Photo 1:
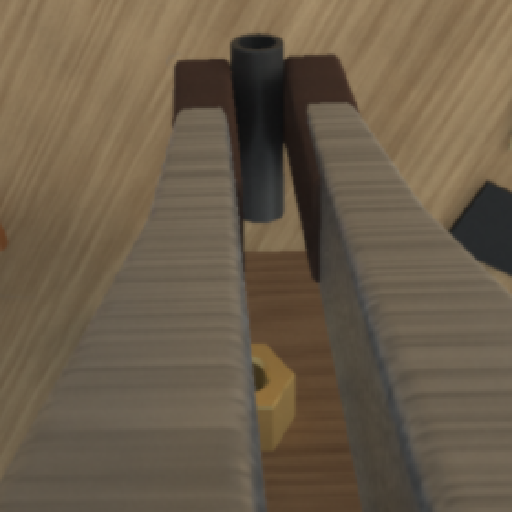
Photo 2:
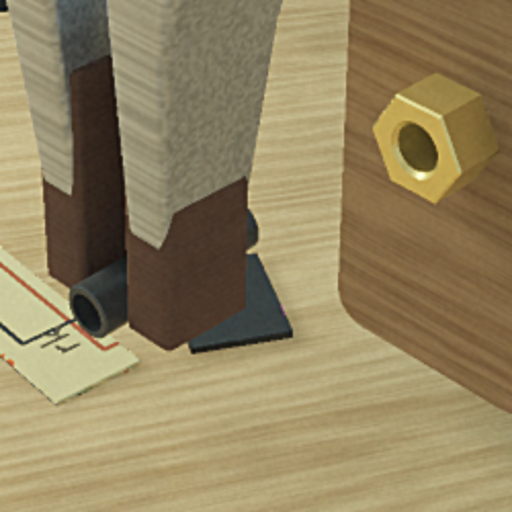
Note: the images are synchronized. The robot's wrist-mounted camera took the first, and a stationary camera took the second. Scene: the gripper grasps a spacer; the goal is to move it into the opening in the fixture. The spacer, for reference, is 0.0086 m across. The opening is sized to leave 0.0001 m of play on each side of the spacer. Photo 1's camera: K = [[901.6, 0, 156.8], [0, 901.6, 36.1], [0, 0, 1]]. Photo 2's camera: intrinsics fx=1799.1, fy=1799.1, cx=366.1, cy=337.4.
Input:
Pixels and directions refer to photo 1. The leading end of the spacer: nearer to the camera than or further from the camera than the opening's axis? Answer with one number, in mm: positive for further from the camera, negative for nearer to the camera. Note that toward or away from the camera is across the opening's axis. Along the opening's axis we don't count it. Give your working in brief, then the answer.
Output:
Photo 1: tip at (259, 209), opening at (243, 374)
Photo 2: tip at (239, 222), opening at (414, 150)
Let g be the gap along the axis, d the offset away from photo 1's camera, and s the offset to the right in photo 1
s ≈ 3.4 mm
In photo 1 it looks 26.2 mm out along the axis: 0.74 g + 0.67 d - 0.01 s = 26.2
In photo 2 it looks -3.7 mm across the axis (down is positive): 0.66 d - 0.75 s = -3.7
Solving: g = 37.0 mm, d = -1.7 mm
So: -1.7
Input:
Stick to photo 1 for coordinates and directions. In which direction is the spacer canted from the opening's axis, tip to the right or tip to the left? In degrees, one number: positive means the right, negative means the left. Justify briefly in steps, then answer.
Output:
Tip at (259, 209)
30 mm back along its center line: (257, 45)
If it were straight, that would be at (257, 47)
The difference has a component of 0.1 px to the right
At about 6.35 px/mm, that's 0.1 / 6.35 = 0.0 mm
Its tail end leans asin(0.0 / 30) = 0° that way
So: 0
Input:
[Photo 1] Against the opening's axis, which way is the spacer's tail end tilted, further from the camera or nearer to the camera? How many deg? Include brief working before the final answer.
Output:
If it were straight, the spacer would be seen about 57° from end-on
It's seen about 59° from end-on
Its tail end leans 59 - 57 = 2° further from the camera, so its tip points nearer to the camera
So: 2° further
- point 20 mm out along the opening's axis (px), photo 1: (241, 286)
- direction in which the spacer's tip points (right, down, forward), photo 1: [0.05, 0.94, 0.35]
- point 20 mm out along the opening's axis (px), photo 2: (331, 197)
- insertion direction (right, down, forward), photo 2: [0.67, -0.44, 0.60]
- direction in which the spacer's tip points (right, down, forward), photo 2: [0.67, -0.46, 0.58]
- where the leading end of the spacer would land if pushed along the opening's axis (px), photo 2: (400, 132)
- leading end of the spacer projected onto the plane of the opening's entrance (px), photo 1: (261, 381)
